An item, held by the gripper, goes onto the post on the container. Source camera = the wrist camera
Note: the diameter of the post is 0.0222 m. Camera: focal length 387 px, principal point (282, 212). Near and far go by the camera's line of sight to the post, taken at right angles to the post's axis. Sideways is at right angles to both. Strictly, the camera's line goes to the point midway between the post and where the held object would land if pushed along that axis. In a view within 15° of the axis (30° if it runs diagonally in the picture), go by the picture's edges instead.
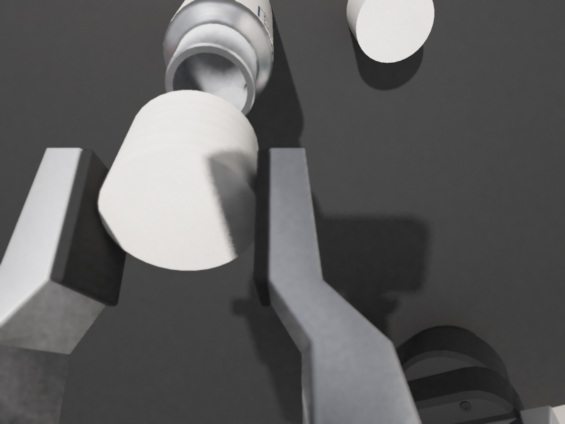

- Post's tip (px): (210, 90)
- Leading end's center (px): (195, 150)
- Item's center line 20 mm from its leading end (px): (183, 210)
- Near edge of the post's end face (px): (221, 48)
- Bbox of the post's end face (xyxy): [166, 45, 253, 128]
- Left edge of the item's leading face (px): (130, 131)
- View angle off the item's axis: 32°
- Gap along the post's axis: 21.1 mm
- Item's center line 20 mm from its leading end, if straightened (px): (179, 210)
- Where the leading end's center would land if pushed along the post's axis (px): (207, 106)
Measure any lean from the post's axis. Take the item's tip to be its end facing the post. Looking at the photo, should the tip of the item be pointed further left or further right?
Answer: It should be pointed further right.
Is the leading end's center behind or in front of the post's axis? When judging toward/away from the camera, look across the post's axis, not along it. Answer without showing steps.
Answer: Behind
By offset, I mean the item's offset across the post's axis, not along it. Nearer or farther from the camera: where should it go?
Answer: nearer
